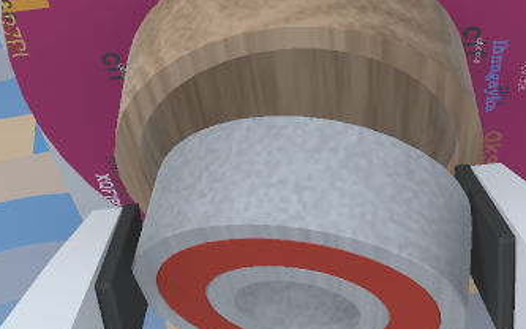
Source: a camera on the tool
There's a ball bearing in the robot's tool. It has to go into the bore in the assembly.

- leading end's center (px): [312, 214]
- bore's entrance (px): [299, 166]
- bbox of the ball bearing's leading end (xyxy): [157, 116, 472, 286]
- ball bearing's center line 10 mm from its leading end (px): [302, 277]
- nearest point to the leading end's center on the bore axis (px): [300, 200]
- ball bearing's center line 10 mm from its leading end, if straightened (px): [314, 275]
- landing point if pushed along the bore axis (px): [311, 181]

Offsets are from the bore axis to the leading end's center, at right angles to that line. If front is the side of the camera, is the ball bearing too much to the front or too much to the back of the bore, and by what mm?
Too much to the back, 4 mm.

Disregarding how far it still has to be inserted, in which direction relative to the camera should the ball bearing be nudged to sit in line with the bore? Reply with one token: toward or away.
toward

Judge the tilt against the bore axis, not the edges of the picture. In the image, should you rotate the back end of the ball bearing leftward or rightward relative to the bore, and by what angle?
Rightward, 9°

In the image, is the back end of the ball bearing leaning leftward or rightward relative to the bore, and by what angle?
Leftward, 9°

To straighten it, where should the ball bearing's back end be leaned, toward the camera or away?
It should be leaned toward the camera.
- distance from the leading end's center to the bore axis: 4 mm
